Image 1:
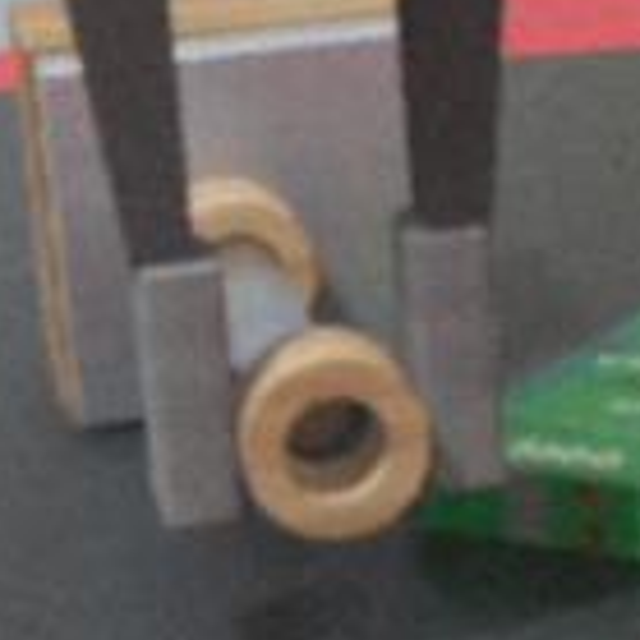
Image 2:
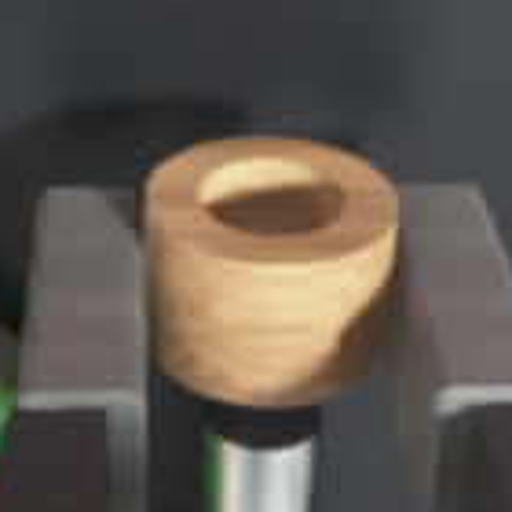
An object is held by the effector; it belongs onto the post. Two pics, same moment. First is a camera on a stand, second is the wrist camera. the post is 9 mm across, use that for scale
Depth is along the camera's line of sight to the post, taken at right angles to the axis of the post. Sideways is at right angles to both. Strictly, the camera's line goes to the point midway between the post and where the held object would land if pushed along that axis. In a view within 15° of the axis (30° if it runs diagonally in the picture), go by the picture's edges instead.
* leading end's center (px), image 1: [319, 413]
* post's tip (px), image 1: [303, 404]
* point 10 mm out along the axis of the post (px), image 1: [319, 435]
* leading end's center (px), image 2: [262, 334]
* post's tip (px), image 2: [263, 413]
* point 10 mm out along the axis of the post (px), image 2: [267, 303]
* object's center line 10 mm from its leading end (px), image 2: [270, 215]
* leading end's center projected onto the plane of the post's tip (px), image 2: [259, 426]
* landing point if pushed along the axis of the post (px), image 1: [306, 387]
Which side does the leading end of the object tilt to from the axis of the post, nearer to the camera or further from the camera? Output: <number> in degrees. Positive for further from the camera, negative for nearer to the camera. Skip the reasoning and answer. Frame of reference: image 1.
1
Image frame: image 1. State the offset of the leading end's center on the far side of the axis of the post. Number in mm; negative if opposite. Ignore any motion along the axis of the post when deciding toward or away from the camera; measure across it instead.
-1.4
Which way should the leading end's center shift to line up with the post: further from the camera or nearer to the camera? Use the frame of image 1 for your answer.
further
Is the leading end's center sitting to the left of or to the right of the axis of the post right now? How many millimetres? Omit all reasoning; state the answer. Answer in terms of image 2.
left, 0.3 mm
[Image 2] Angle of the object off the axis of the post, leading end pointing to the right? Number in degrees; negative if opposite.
-1
